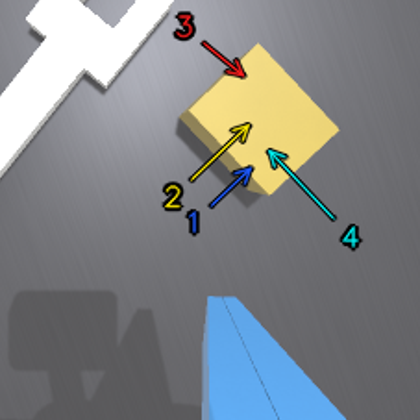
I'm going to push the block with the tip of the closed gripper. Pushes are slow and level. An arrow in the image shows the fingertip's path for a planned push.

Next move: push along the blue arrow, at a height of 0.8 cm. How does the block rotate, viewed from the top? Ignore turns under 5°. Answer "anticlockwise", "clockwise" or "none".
anticlockwise
